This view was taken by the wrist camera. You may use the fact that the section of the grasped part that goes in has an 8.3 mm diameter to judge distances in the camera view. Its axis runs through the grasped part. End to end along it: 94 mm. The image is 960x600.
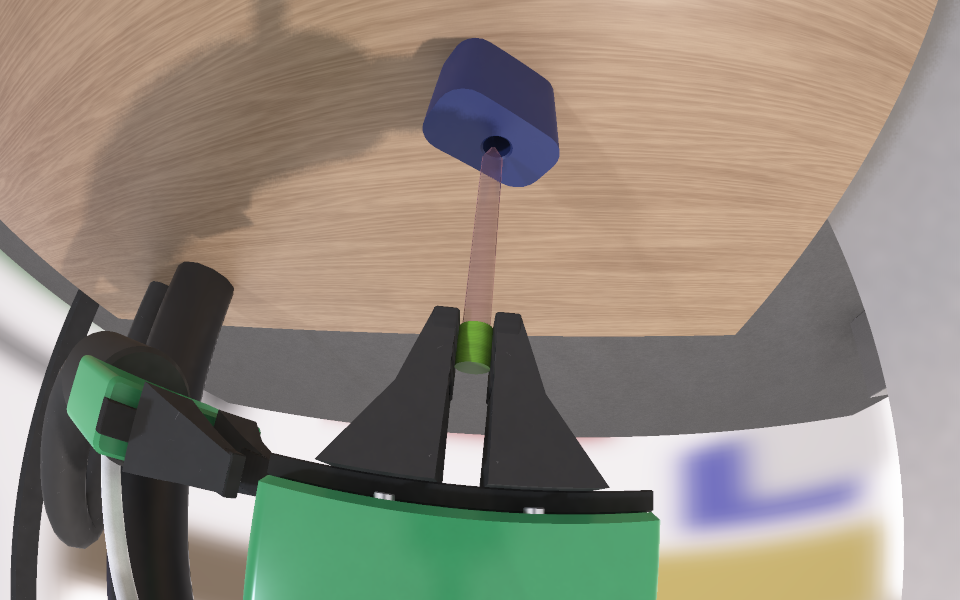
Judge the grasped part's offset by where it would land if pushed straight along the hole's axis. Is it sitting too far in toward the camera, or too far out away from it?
Too far in toward the camera
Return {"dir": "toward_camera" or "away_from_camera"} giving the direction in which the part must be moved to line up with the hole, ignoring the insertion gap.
{"dir": "away_from_camera"}
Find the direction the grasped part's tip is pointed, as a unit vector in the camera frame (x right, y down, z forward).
[0.08, -0.86, 0.50]
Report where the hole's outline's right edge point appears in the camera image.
(510, 149)
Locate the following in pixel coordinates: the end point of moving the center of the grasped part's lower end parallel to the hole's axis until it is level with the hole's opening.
(494, 141)
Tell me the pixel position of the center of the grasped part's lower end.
(493, 148)
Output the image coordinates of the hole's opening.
(496, 148)
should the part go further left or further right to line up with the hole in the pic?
further right
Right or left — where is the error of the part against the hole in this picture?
Left
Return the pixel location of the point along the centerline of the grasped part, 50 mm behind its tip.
(484, 242)
